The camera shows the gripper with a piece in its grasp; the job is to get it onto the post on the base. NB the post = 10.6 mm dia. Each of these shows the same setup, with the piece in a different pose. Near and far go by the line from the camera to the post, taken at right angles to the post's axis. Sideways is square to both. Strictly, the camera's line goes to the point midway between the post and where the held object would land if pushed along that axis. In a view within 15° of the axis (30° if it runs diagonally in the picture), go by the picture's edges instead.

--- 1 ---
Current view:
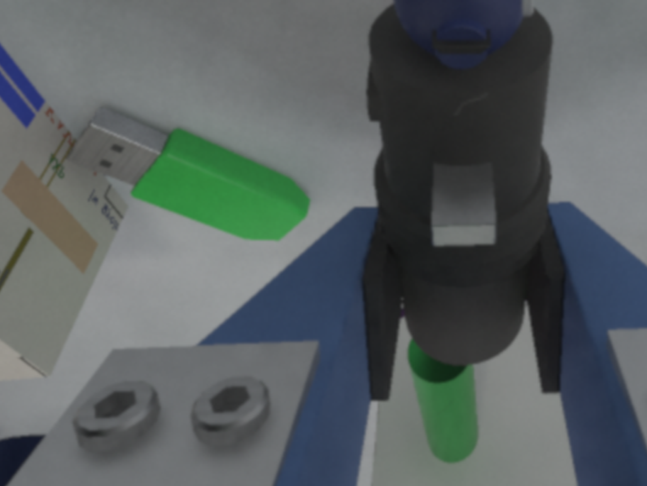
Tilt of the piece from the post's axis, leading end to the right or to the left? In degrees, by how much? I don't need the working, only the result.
2° left

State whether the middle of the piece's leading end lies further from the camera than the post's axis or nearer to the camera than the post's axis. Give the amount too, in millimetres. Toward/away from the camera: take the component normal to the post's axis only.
1 mm further

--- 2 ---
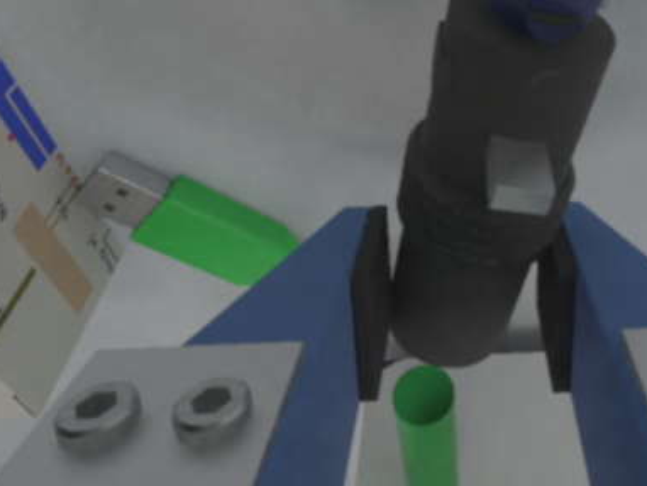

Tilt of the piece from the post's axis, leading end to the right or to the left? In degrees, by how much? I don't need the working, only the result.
12° left

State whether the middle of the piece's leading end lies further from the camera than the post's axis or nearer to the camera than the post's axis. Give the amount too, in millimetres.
2 mm further

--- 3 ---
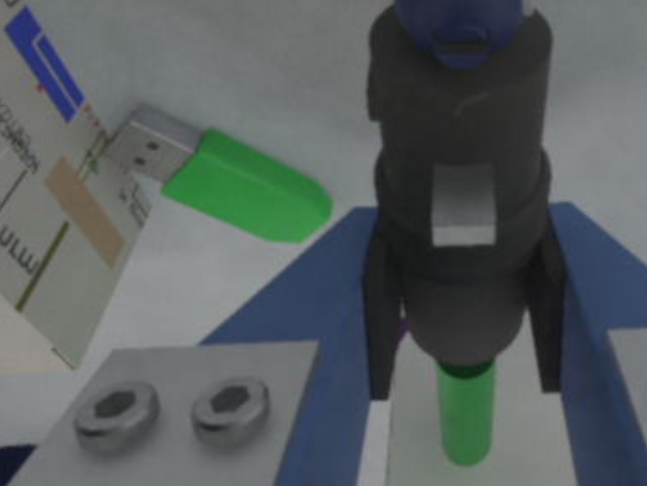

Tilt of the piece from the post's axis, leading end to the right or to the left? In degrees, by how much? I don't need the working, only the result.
0°

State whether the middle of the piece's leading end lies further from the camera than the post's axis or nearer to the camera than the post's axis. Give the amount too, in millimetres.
0 mm

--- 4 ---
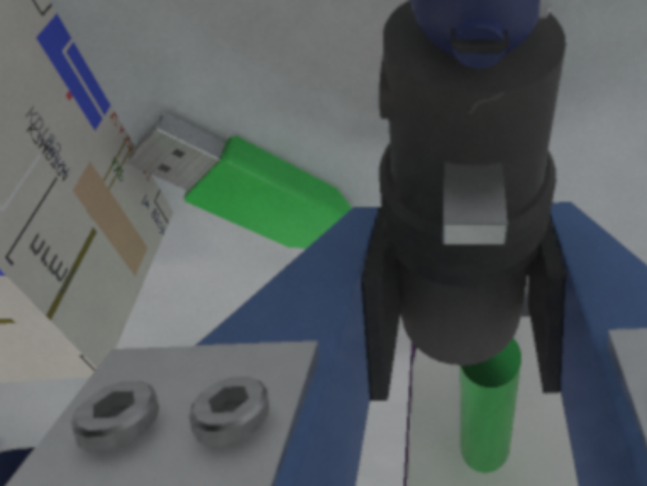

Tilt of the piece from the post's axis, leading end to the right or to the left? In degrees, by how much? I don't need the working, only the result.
2° left

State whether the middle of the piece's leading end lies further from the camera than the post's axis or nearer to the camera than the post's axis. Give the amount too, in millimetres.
1 mm further

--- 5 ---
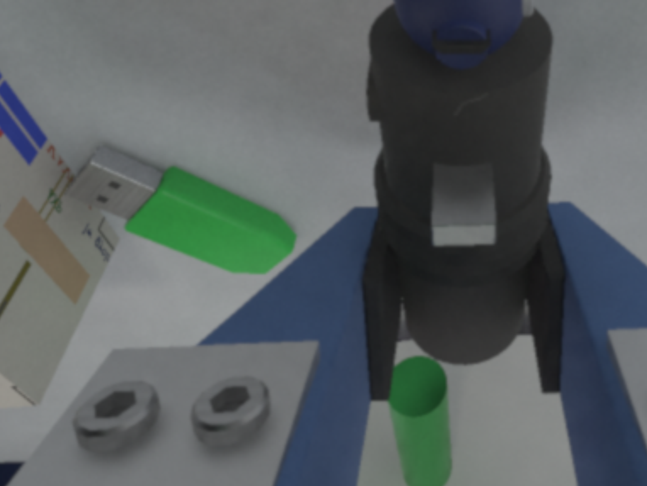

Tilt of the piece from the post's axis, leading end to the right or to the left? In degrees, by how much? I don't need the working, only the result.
0°

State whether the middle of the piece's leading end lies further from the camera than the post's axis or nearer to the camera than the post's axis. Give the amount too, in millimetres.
2 mm further

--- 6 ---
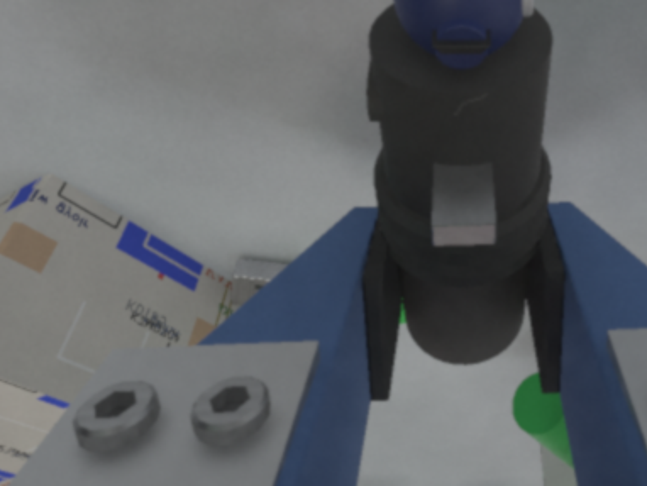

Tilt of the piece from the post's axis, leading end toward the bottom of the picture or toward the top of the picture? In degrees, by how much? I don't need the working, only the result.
21° down

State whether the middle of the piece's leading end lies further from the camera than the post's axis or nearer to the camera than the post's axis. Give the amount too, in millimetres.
3 mm further

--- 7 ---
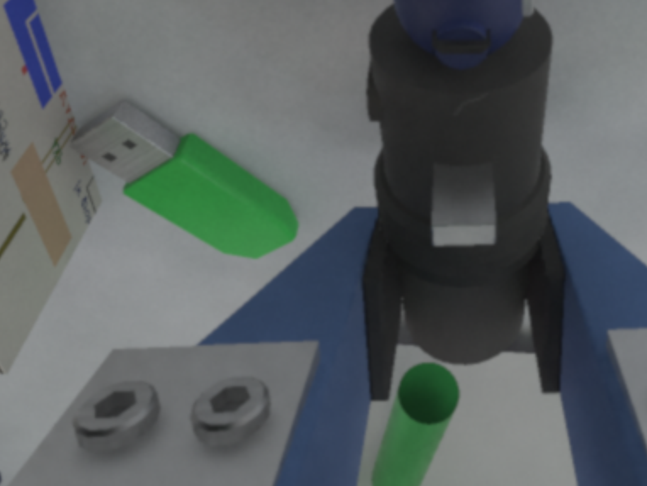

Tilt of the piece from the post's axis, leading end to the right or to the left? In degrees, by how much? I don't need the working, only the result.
11° right

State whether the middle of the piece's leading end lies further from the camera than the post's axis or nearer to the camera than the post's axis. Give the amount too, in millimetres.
4 mm further

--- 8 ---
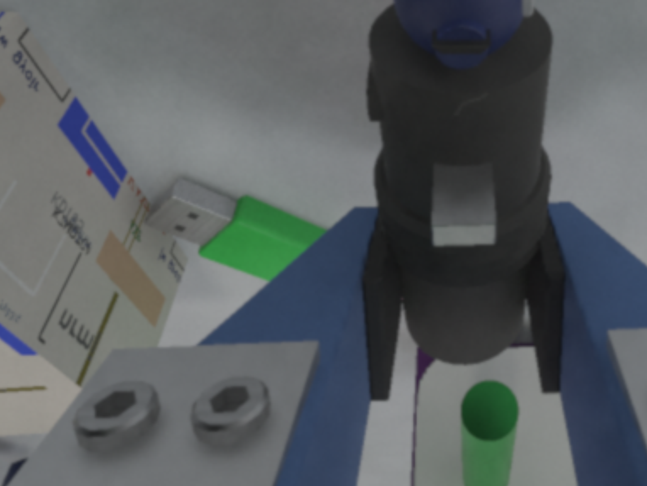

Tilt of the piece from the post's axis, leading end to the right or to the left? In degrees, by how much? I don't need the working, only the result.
0°

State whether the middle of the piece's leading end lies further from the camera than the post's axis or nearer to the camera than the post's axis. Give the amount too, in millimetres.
5 mm further
